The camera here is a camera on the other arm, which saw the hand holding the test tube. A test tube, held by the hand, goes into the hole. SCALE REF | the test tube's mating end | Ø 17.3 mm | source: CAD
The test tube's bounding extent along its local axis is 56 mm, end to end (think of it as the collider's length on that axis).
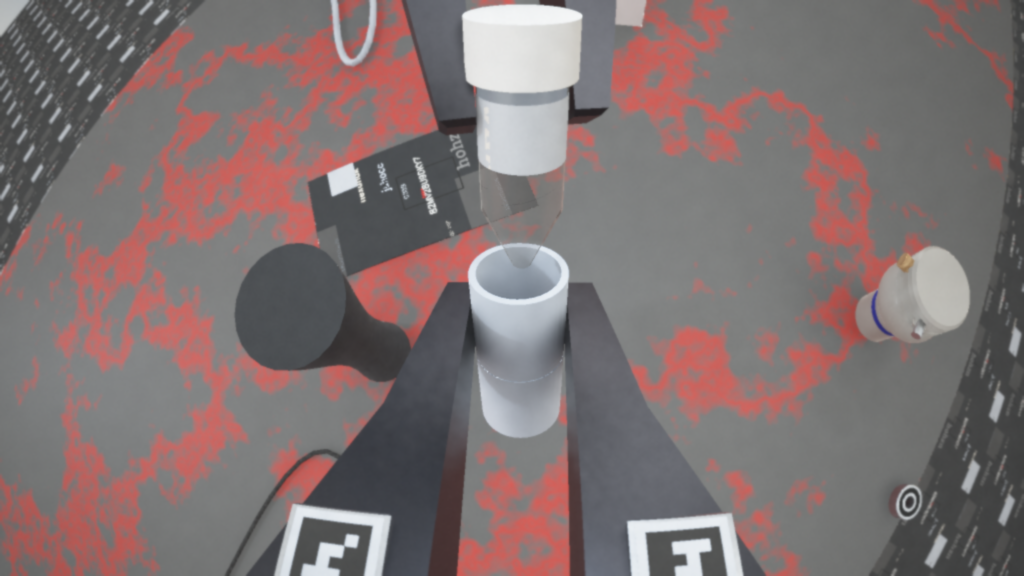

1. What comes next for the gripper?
It's lined up and straight, so slide it straight in.
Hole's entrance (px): (518, 271)
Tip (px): (521, 262)
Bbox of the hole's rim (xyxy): [475, 247, 561, 299]
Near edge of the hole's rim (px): (518, 299)
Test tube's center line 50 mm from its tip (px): (522, 43)
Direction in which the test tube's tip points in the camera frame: [0.01, 0.75, 0.66]
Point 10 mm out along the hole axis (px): (517, 235)
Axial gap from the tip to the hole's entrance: 2.1 mm
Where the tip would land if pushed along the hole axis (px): (521, 269)
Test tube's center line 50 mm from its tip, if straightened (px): (517, 42)
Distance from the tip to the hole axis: 0.9 mm
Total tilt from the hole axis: 2.0°
